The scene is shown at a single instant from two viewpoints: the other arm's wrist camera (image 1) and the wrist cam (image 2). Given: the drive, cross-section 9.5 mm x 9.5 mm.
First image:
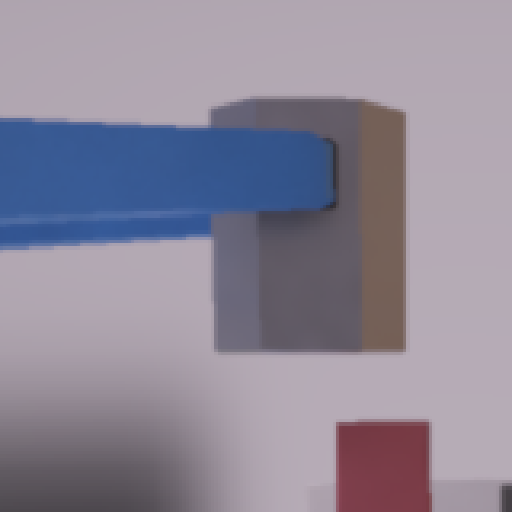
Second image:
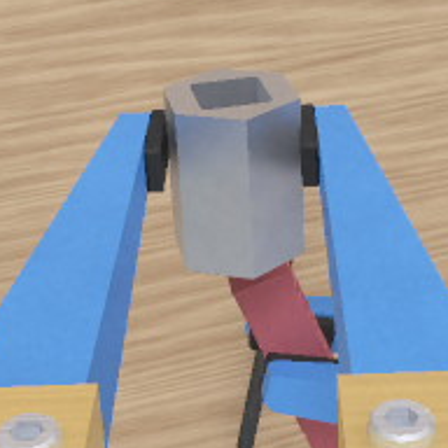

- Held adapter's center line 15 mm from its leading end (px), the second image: [233, 154]
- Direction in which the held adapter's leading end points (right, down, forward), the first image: [0.00, 0.98, 0.18]
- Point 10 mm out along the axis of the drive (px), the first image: [383, 342]
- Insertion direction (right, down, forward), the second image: [0.37, 0.81, 0.46]

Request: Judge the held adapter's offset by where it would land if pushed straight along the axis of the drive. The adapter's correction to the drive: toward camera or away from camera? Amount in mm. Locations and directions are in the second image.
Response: Away from camera, 7.5 mm.

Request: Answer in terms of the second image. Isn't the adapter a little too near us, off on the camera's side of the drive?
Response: Yes
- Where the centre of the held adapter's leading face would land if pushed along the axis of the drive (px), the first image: [311, 436]
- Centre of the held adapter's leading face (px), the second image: [238, 246]
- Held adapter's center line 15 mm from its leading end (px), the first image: [309, 205]

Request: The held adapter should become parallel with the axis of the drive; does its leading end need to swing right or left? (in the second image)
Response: Right

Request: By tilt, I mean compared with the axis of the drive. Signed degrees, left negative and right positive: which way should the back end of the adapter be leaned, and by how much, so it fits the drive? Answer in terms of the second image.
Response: -20°
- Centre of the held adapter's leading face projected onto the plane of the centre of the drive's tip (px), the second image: [261, 293]

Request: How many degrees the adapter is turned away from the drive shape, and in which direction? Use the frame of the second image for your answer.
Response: 5° counterclockwise

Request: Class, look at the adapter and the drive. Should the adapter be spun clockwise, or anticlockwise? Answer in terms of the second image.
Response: clockwise
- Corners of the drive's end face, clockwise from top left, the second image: [224, 262], [278, 239], [289, 270], [232, 294]
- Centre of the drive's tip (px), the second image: [255, 266]
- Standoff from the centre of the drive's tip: 9.1 mm
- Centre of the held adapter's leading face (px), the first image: [311, 353]
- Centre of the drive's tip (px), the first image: [384, 434]

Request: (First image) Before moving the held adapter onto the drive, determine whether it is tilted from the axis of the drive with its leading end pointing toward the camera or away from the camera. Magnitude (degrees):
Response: 20° away

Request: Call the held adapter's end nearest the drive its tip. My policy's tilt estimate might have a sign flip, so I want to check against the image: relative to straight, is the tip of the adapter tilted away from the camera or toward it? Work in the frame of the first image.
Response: The tip is tilted away from the camera.
